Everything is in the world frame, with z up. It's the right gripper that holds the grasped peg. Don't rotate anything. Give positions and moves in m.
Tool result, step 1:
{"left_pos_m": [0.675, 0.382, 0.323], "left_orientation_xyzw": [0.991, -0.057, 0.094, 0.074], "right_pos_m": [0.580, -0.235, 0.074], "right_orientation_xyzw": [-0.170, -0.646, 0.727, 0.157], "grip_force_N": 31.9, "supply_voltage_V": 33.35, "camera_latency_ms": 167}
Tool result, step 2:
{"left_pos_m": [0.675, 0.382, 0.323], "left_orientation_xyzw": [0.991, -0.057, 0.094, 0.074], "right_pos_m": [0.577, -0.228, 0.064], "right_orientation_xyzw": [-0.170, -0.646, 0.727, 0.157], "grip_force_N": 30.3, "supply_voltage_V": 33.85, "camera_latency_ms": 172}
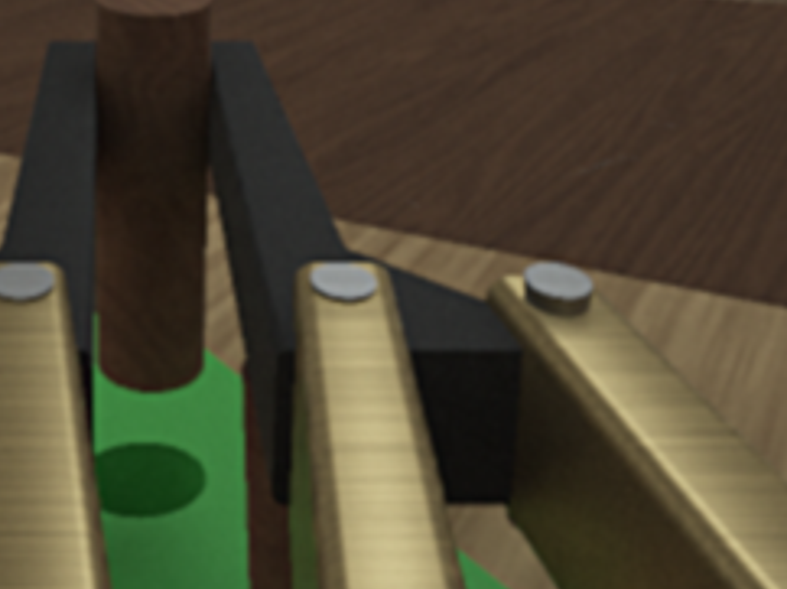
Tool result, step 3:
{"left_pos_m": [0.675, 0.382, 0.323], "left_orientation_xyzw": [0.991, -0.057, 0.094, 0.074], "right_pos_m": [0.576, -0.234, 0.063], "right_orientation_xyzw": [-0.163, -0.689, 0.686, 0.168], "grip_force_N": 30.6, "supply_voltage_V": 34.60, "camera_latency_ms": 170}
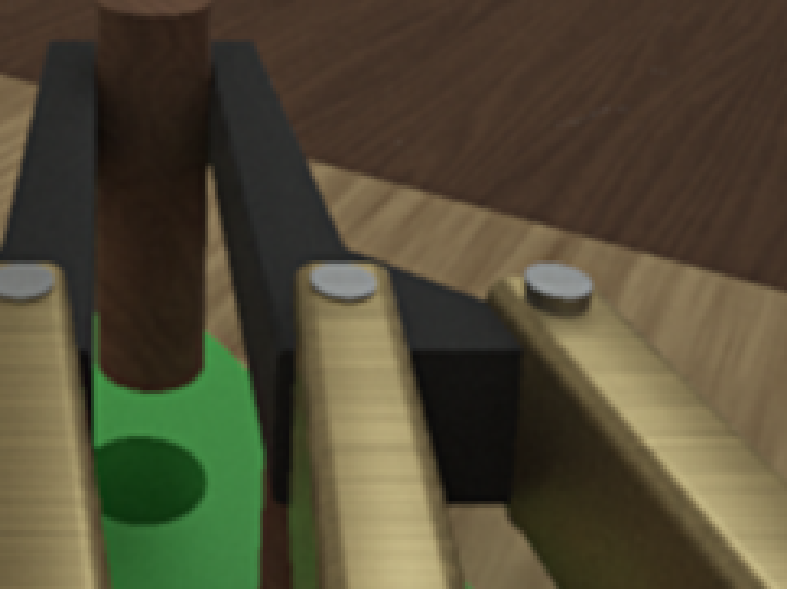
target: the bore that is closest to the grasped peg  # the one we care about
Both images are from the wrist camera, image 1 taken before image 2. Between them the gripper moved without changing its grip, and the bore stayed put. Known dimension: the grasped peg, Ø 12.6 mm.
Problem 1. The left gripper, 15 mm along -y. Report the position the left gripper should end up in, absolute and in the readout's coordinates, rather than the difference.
[0.675, 0.367, 0.323]
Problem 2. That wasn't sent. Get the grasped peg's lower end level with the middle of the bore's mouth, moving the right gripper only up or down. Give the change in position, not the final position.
[0.000, 0.000, -0.015]
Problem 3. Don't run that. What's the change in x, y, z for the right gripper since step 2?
[-0.001, -0.006, -0.001]
